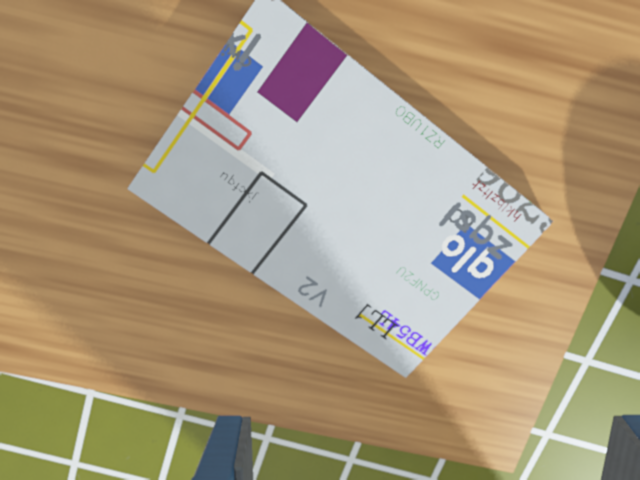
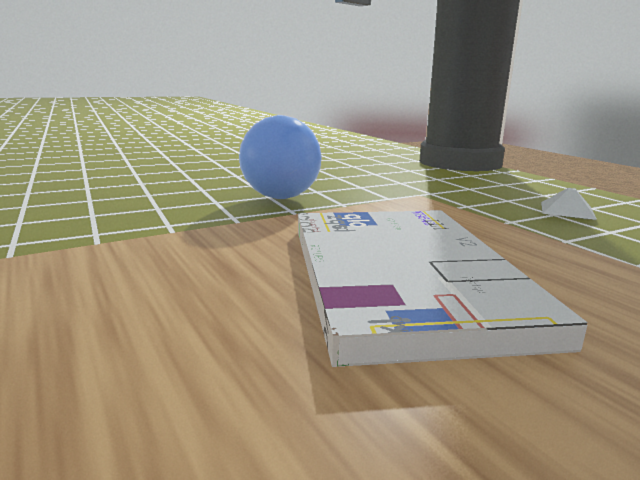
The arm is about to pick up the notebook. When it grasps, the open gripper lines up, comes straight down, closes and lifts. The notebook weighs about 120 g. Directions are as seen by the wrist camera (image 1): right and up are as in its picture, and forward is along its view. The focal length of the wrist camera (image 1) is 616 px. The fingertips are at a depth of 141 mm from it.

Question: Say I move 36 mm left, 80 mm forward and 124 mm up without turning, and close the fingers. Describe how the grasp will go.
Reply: It slips out as the fingers close.

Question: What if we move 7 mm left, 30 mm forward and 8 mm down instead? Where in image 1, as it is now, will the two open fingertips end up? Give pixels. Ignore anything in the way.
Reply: (240, 442) and (531, 441)

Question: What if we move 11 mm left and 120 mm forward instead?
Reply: (257, 354) and (448, 353)
